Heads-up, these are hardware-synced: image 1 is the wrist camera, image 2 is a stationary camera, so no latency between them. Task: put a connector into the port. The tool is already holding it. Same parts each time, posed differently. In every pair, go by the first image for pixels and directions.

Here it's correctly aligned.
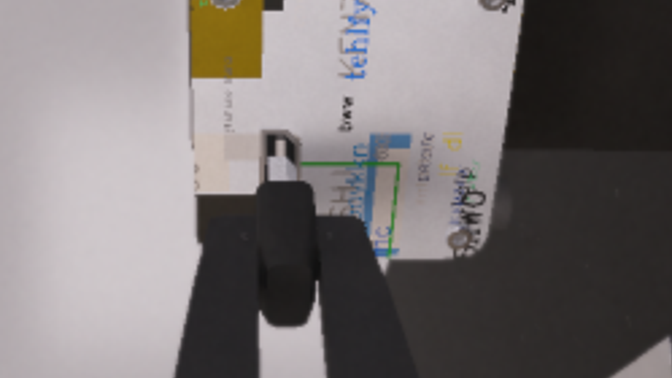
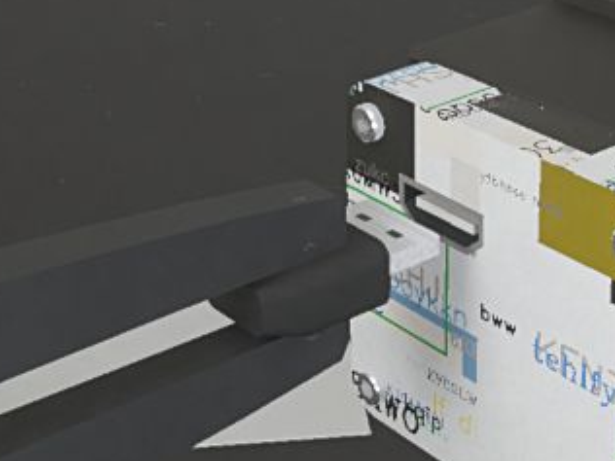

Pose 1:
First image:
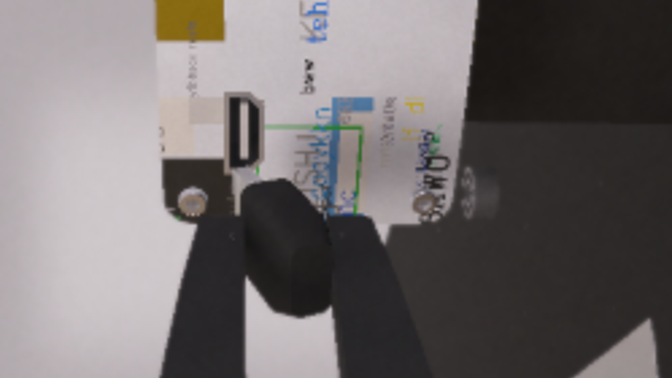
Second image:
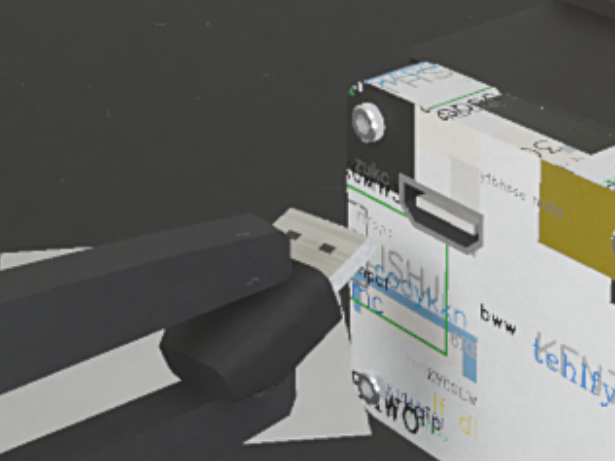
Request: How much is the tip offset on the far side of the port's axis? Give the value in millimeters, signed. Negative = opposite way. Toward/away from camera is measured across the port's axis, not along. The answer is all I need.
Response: 5.9
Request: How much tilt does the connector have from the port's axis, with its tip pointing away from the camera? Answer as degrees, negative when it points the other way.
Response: 9
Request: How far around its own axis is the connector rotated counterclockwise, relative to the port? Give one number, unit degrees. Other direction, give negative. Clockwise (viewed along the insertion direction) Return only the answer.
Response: 0
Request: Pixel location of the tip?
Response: (246, 204)

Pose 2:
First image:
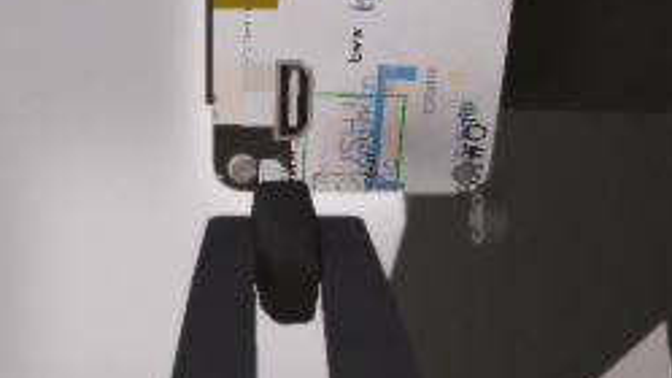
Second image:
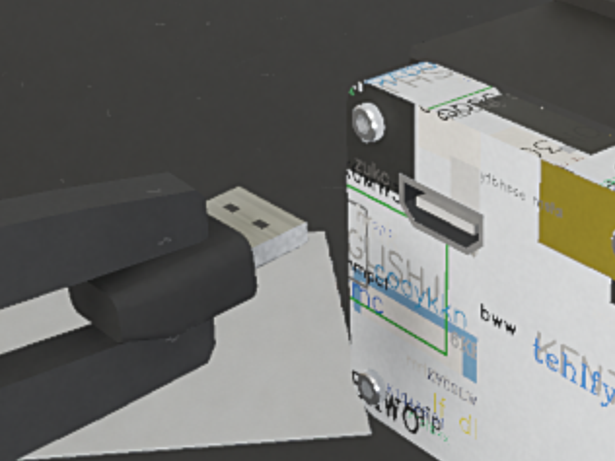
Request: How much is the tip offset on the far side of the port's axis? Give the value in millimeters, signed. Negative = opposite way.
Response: 6.3
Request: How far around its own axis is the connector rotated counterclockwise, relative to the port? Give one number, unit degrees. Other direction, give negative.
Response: 1
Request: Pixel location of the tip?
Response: (272, 195)

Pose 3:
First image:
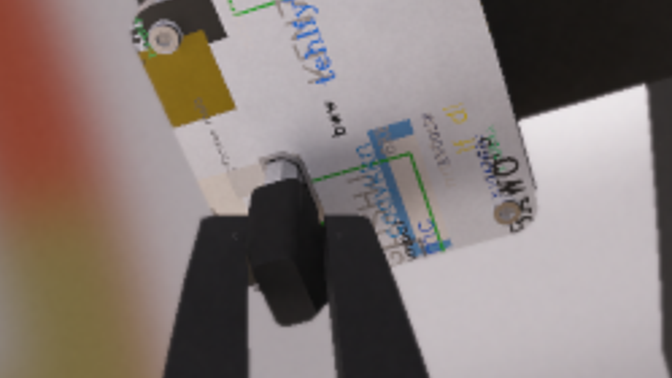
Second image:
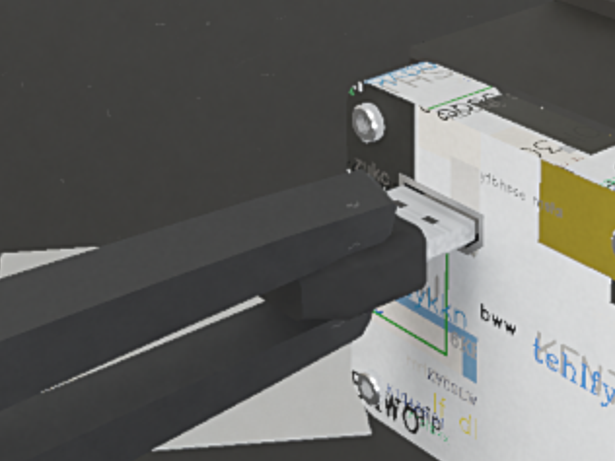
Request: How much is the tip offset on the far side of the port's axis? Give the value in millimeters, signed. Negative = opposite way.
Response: 0.0
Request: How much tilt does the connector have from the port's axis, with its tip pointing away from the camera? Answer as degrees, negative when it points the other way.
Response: 0
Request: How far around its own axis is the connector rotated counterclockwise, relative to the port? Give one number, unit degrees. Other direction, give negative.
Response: 0
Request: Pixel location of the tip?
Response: (295, 193)

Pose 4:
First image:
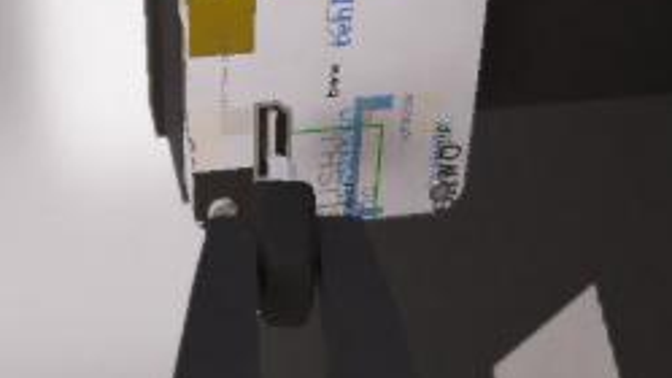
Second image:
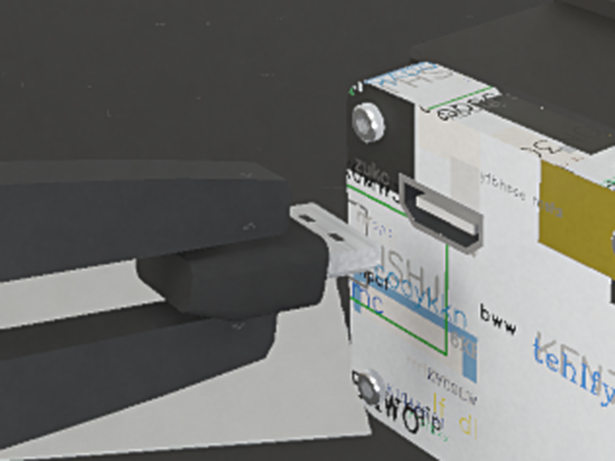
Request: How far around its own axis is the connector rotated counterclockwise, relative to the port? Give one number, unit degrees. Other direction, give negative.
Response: -2
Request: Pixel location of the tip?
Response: (281, 190)

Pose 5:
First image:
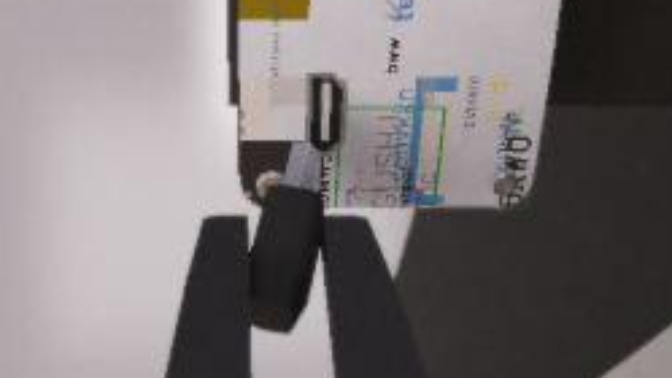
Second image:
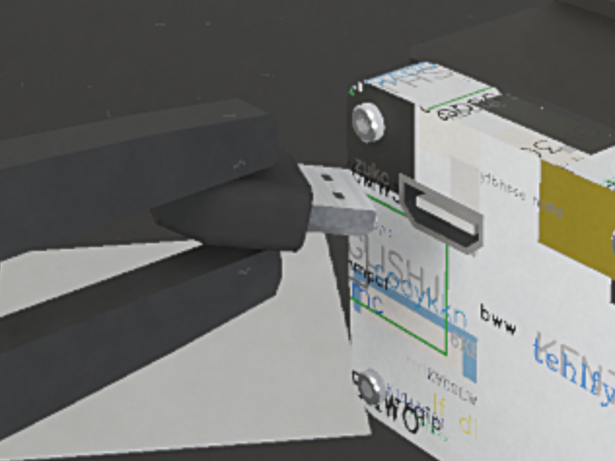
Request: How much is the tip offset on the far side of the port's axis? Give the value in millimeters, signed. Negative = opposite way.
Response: 2.9
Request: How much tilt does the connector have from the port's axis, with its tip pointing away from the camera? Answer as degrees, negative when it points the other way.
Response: -23
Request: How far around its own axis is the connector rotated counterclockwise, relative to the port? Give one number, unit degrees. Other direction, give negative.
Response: -1
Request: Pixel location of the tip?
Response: (307, 166)
